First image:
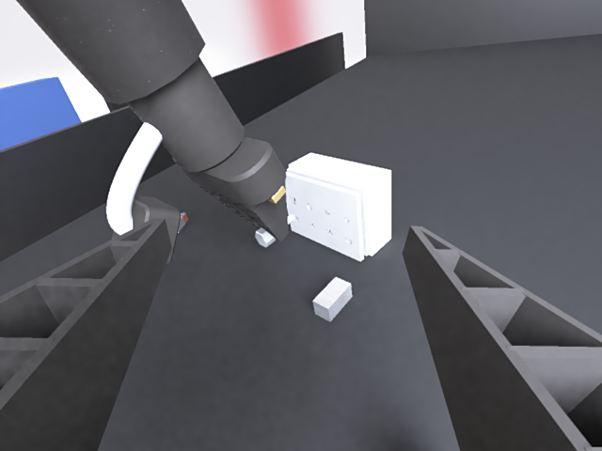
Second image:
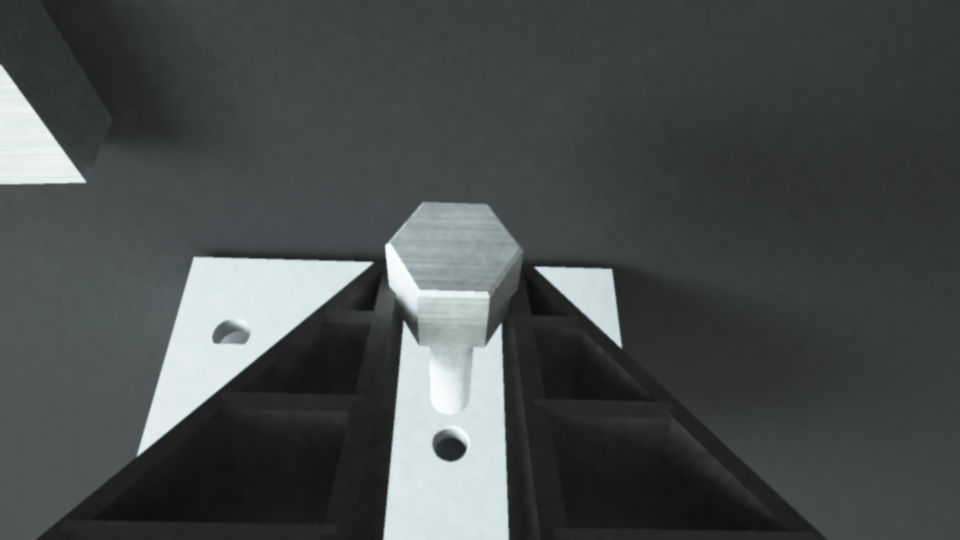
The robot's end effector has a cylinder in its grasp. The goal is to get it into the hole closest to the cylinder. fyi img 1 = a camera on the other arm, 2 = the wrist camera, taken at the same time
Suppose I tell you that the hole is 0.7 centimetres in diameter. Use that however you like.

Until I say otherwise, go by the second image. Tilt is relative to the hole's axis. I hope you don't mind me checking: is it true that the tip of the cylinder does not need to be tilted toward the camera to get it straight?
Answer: Yes
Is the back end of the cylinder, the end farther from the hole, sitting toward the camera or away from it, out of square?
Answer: Away from it
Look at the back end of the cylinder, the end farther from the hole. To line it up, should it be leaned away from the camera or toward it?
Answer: Toward it
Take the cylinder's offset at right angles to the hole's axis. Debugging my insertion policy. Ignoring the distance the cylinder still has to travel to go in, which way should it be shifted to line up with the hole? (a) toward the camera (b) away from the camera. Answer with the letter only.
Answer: b
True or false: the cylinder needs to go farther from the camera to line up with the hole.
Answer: True
